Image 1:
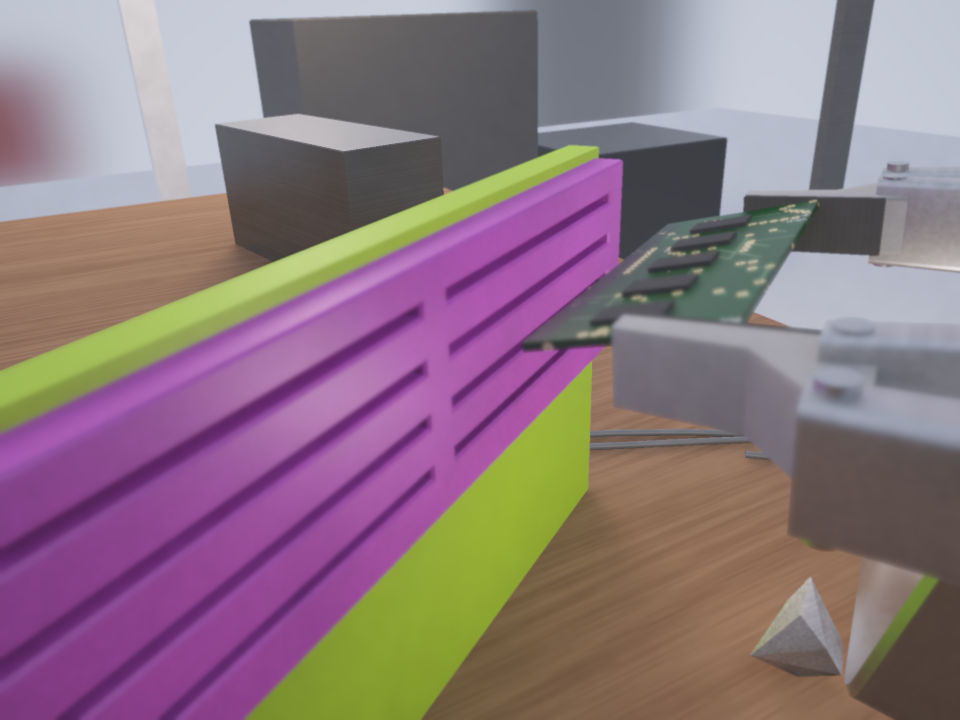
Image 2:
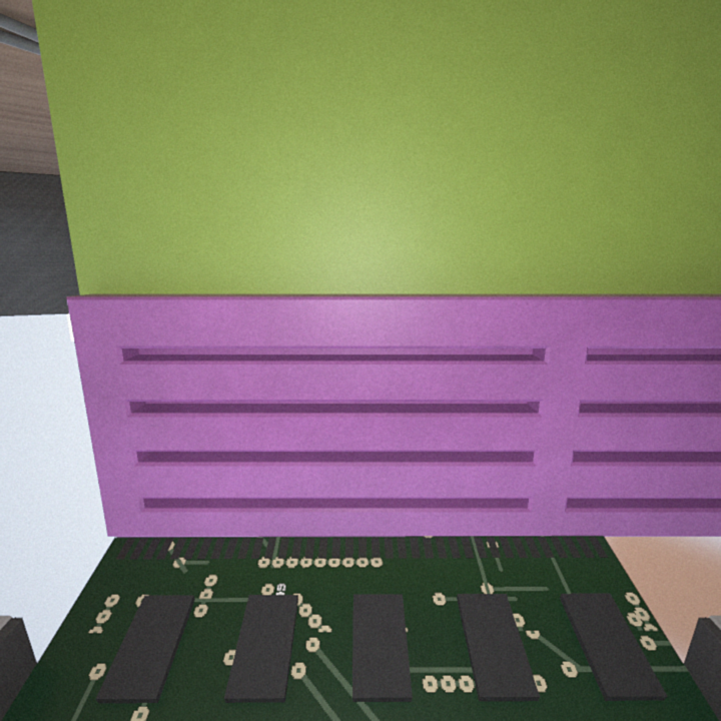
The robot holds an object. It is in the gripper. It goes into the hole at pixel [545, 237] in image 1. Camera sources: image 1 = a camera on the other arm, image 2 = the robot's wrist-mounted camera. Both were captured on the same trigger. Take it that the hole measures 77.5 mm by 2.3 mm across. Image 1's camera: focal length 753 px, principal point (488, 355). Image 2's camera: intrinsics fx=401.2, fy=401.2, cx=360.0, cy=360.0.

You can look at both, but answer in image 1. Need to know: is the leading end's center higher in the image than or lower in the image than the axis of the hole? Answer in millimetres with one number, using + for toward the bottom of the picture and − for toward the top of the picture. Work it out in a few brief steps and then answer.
Leading end at (609, 275), hole at (545, 237)
Gap along the axis ≈ 16.1 mm
Pushed straight in, it lands at (535, 265)
Its miss has a component of 28.8 px toward the bottom of the picture
Scale that way ≈ 4.89 px/mm
Offset = 28.8 / 4.89 = 5.9 mm
Answer: 5.9

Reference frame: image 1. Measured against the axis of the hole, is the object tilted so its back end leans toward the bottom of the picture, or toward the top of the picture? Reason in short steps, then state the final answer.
Leading end at (609, 275)
30 mm back along its center line: (769, 254)
If it were straight, that would be at (769, 297)
The difference has a component of 42.0 px toward the top of the picture
At about 5.75 px/mm, that's 42.0 / 5.75 = 7.3 mm
Its back end leans asin(7.3 / 30) = 14° that way, so its leading end points toward the bottom of the picture
Answer: up

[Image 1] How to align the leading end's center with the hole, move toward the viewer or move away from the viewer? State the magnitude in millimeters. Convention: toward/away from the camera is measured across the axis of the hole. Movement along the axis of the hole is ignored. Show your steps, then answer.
Image 1: leading end at (609, 275), hole at (545, 237)
Image 2: leading end at (359, 538), hole at (336, 504)
Let g be the gap along the axis, d the offset away from image 1's camera, and s the offset downward in image 1
s ≈ 5.9 mm
In image 1 it looks 13.5 mm out along the axis: 0.92 g + 0.4 d - 0.01 s = 13.5
In image 2 it looks 4.3 mm across the axis (right is positive): -0.98 d + 0.22 s = 4.3
Solving: g = 16.1 mm, d = -3.1 mm
Answer: away, 3.1 mm

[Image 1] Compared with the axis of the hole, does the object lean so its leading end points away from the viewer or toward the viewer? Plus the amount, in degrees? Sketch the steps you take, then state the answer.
If it were straight, the object would be seen about 71° from end-on
It's seen about 67° from end-on
Its back end leans 71 - 67 = 4° toward the viewer, so its leading end points away from the viewer
Answer: away, 4°
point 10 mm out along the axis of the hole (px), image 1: (590, 242)
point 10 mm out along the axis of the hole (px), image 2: (332, 538)
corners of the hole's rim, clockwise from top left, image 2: (146, 499), (524, 499), (523, 509), (148, 509)
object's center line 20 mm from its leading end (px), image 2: (360, 690)
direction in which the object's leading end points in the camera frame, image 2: [0.00, -0.48, 0.88]
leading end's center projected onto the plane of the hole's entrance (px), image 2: (359, 484)

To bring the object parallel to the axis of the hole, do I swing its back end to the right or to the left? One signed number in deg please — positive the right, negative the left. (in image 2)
-1

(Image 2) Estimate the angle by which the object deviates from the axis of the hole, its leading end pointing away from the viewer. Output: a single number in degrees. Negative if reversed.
-15
